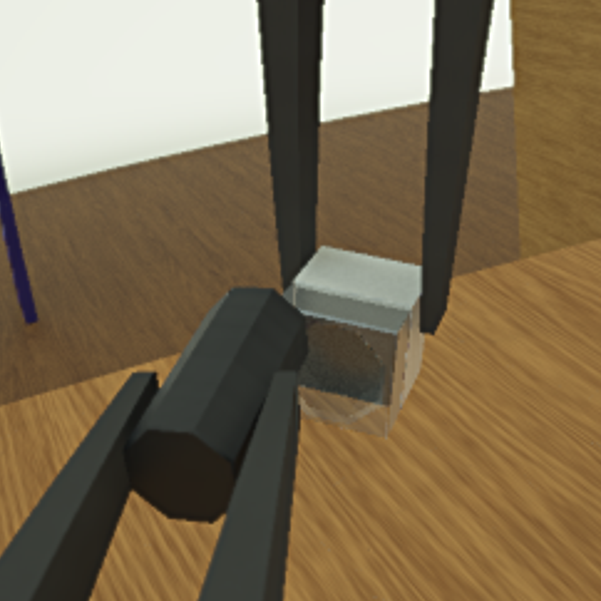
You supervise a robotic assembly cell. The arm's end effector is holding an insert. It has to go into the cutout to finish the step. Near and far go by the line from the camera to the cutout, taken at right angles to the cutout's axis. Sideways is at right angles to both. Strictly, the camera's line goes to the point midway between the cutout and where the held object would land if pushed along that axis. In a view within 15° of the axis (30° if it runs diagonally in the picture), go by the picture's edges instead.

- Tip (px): (259, 330)
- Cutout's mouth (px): (330, 374)
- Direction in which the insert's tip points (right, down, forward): [0.13, -0.56, 0.82]

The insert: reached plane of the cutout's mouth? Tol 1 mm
No
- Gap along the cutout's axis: 4 mm
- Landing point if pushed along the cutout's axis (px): (267, 319)
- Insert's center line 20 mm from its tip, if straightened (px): (207, 397)

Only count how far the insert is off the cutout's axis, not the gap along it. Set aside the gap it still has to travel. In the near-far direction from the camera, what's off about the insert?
It's too near the camera.

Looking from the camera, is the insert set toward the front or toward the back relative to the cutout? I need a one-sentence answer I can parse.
It is set toward the front.
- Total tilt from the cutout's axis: 6 degrees
